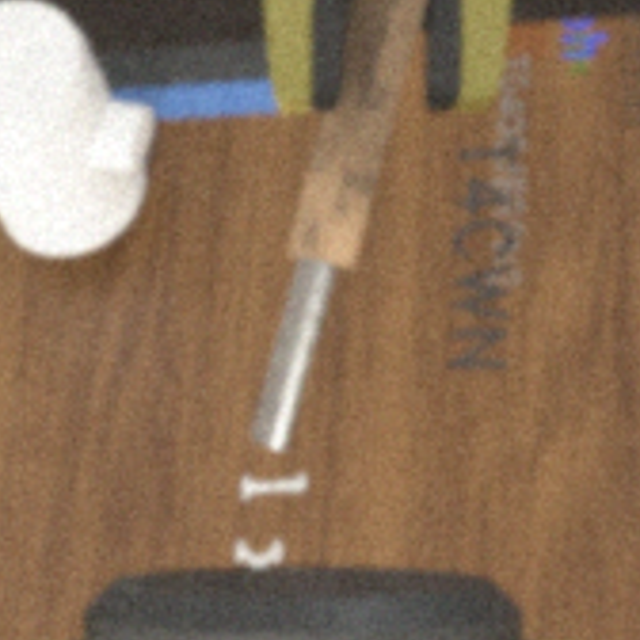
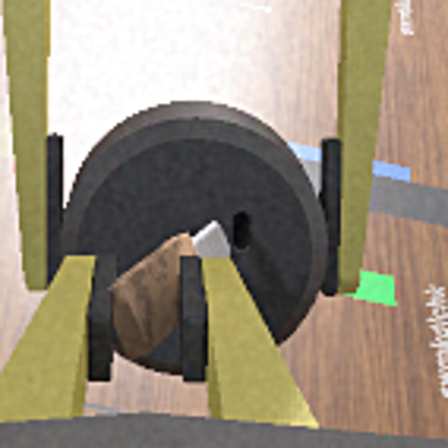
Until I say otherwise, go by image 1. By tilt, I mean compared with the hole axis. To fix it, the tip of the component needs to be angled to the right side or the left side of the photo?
It needs to be angled to the right side.

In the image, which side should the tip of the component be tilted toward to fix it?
Right

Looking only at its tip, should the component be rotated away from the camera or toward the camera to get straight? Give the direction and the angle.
Toward the camera, 4°

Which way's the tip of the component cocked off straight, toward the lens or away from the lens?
Away

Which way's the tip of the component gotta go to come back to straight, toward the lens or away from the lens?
Toward

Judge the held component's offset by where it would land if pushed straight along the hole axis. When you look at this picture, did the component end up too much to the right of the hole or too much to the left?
right

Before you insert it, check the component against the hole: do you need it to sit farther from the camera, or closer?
Farther

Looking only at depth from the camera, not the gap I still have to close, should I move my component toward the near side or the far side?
Toward the far side.

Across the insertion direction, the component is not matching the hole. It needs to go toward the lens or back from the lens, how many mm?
Back from the lens, 2 mm.
